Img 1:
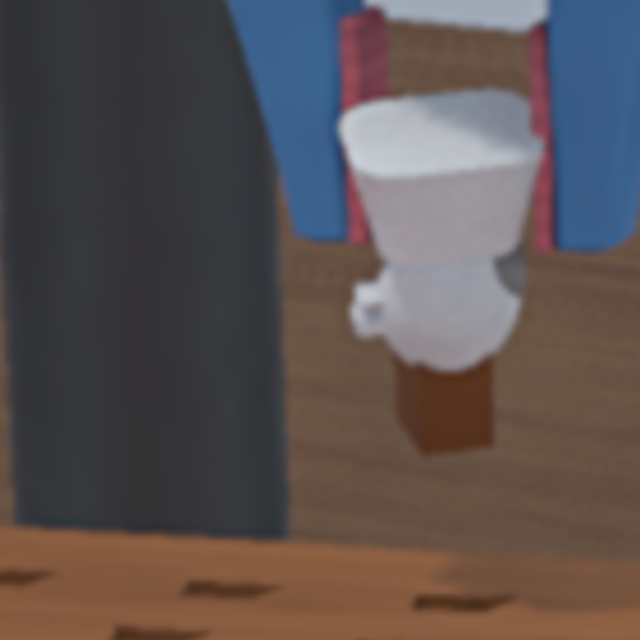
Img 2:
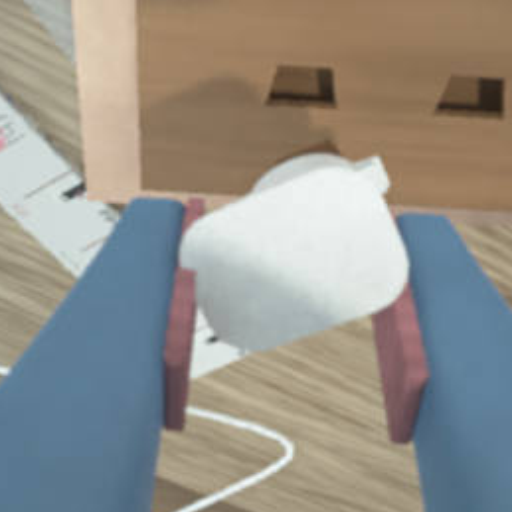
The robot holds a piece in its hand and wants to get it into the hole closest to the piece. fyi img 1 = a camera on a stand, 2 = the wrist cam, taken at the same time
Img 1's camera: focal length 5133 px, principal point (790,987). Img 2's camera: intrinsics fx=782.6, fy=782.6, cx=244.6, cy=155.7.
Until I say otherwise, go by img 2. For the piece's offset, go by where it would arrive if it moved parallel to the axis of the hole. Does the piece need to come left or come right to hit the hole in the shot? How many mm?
Left, 0.7 mm

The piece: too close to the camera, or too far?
Too far

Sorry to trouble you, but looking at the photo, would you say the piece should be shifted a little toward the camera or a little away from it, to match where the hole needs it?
toward

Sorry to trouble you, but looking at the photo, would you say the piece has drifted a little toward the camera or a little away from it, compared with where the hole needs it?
away

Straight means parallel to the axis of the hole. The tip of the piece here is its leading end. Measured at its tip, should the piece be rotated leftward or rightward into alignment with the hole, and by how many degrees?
Leftward, 4°

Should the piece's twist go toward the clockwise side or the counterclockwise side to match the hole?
clockwise

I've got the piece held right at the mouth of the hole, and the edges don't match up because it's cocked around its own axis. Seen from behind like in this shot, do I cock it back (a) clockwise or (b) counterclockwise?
a

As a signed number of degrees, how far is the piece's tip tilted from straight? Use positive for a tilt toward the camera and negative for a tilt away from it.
-23°

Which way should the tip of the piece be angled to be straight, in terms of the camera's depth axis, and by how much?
Toward the camera, 23°

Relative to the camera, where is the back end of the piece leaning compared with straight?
Toward the camera
